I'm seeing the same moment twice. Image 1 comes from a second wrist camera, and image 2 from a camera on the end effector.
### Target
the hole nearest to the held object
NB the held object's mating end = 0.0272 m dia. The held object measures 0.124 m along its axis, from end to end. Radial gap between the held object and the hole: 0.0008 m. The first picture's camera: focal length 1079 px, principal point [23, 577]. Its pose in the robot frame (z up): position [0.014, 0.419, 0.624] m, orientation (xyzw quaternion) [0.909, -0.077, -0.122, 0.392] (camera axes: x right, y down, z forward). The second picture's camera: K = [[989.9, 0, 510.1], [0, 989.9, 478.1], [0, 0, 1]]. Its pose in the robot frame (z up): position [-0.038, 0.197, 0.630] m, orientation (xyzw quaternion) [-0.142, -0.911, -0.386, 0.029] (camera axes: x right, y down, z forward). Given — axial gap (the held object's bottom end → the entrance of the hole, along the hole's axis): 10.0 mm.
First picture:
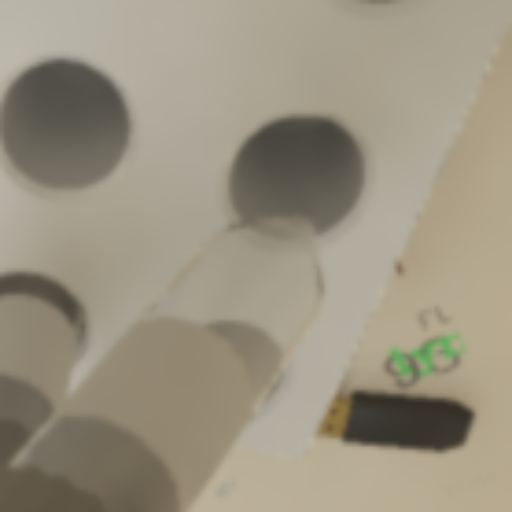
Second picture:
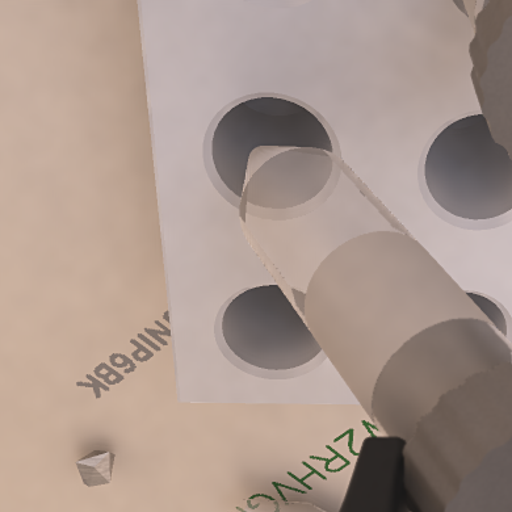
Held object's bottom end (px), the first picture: [298, 231]
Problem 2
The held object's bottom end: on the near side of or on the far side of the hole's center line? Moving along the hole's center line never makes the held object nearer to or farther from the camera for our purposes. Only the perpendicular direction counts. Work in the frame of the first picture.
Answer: Far side
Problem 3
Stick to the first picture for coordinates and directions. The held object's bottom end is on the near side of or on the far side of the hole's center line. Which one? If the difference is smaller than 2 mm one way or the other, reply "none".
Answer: Far side
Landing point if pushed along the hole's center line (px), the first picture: [298, 207]
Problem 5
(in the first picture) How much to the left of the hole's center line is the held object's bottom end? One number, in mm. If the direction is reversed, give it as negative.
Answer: -0.5
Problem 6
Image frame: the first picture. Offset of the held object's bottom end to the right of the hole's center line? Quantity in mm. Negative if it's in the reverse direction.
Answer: 0.5
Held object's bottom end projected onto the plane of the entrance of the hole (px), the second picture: [263, 140]
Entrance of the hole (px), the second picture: [273, 159]
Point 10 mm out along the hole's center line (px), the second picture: [273, 179]
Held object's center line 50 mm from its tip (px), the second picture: [348, 266]
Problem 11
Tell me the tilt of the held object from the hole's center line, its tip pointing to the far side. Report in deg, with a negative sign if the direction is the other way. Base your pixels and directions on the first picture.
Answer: 5
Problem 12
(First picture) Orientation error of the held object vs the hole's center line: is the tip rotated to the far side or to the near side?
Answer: Far side
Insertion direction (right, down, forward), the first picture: [0.16, -0.73, 0.66]
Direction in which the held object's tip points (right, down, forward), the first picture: [0.49, -0.64, 0.59]
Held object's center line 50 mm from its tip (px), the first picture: [205, 352]
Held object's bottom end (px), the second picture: [262, 159]
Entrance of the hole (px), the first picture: [295, 185]
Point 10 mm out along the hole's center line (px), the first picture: [296, 209]
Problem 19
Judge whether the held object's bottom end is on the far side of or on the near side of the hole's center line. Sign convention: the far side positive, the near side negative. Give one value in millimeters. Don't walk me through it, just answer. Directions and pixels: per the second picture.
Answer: -4.6
